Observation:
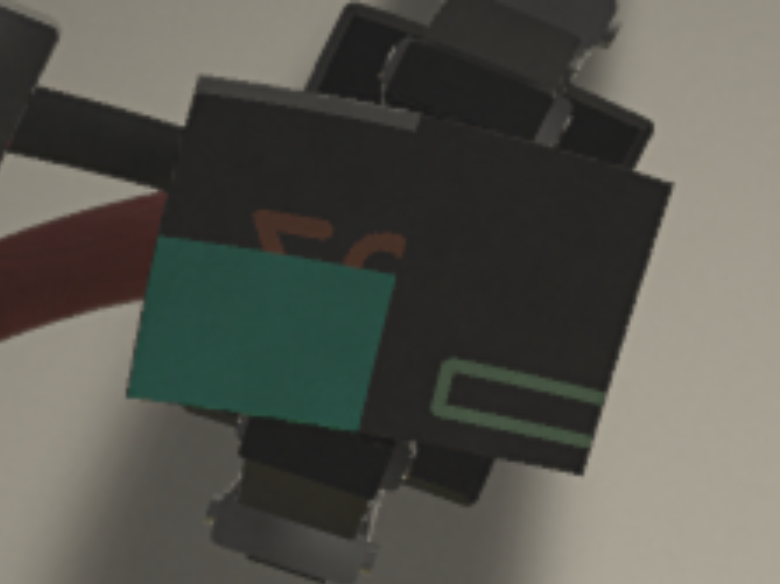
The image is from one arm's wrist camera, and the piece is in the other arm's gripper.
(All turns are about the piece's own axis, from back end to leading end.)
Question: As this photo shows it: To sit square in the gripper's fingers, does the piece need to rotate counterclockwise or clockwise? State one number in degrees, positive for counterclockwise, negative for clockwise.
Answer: -8
